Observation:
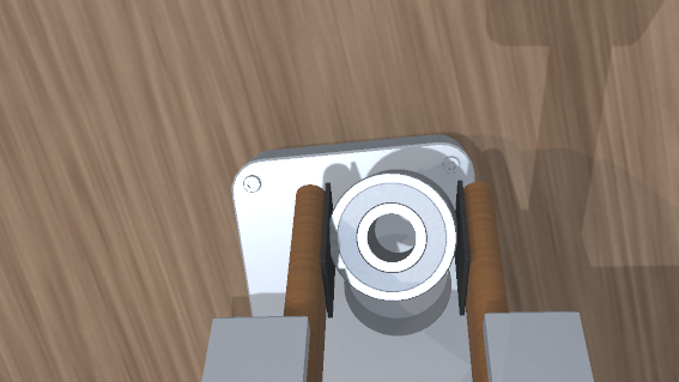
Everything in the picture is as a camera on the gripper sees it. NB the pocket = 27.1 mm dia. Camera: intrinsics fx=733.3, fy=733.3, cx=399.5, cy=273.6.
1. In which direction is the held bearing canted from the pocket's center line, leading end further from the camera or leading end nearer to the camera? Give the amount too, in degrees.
7° further

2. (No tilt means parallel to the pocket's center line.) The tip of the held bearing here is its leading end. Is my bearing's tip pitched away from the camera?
Yes.

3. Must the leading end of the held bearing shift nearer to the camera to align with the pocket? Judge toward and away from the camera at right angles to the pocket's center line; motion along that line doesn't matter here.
No

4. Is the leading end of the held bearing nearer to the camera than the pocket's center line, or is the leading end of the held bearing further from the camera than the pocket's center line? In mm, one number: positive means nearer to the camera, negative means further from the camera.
19

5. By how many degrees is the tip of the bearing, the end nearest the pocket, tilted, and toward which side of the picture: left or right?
6° to the right

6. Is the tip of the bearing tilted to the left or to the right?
The tip is tilted to the right.

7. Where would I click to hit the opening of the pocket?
(397, 286)

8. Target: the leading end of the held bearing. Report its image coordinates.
(397, 230)

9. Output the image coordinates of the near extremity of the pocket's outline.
(396, 233)

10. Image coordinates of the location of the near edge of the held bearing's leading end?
(396, 169)

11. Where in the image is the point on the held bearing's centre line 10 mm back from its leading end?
(392, 236)

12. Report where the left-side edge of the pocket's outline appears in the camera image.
(344, 287)

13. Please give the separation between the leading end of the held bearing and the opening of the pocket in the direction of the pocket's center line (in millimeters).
17

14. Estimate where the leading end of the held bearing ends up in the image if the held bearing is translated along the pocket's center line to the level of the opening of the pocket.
(397, 212)
